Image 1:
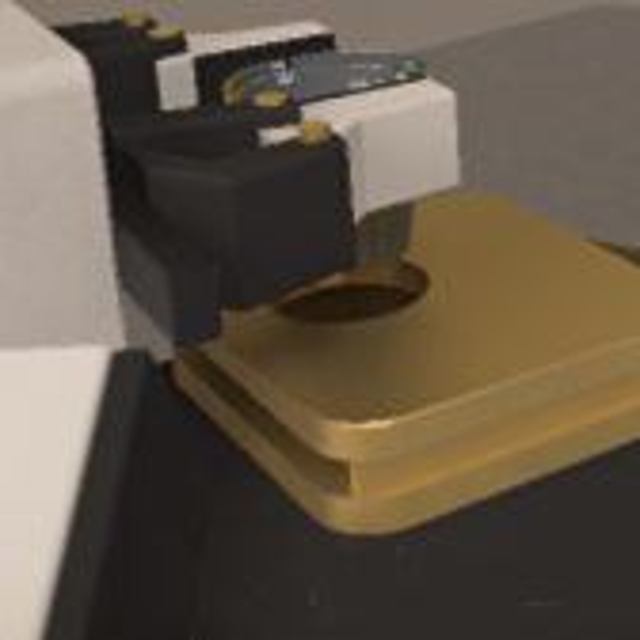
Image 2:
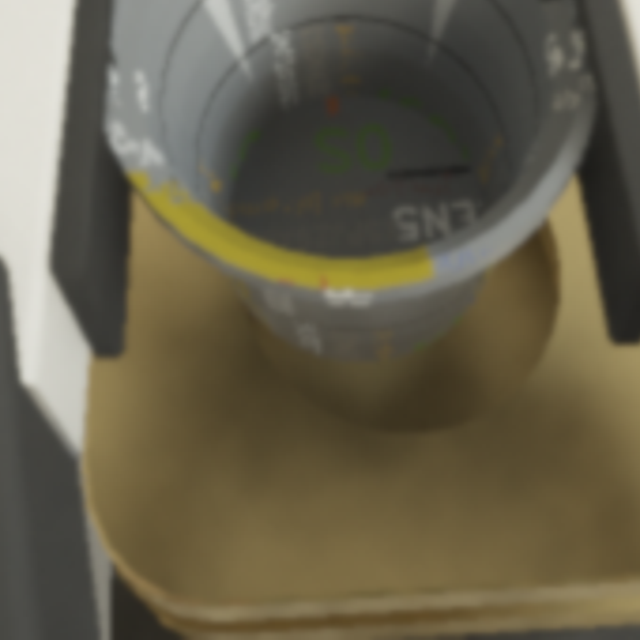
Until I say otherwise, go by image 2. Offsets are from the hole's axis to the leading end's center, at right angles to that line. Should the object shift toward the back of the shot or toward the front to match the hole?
Toward the front
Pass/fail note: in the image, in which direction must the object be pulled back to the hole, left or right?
Right
